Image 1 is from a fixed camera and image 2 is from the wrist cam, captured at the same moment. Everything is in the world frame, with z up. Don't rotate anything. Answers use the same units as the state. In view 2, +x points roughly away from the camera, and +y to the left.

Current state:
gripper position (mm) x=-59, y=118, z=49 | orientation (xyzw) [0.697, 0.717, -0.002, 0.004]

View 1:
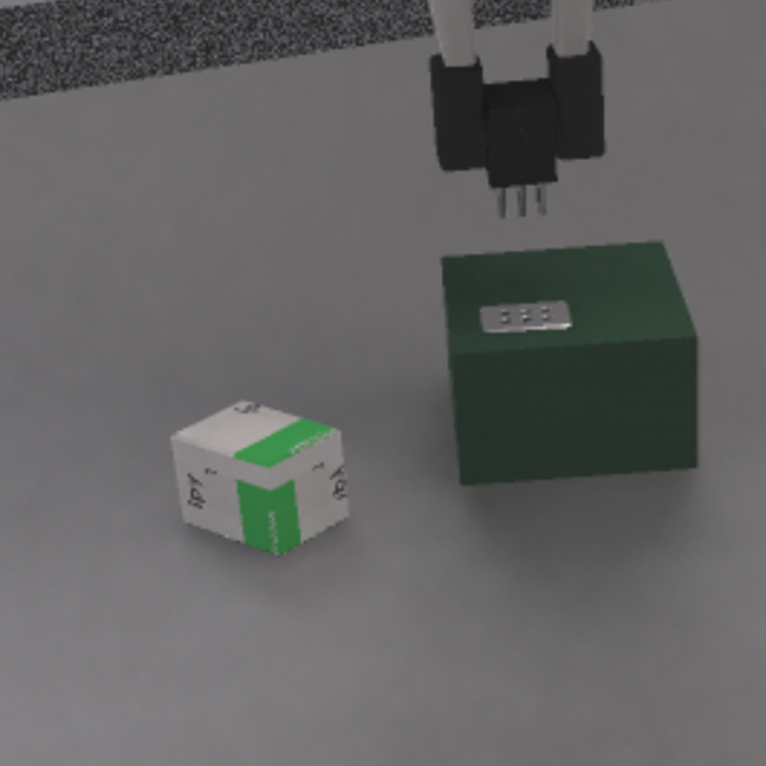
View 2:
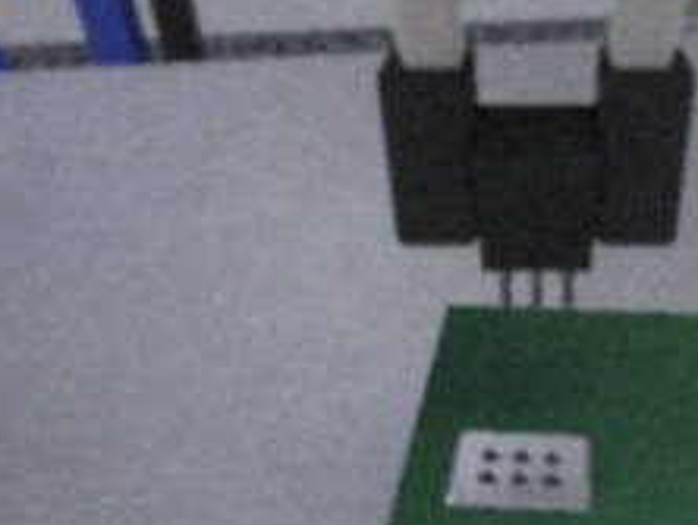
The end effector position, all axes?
x=-59, y=118, z=49

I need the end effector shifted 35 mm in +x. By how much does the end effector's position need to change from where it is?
x=35, y=0, z=0
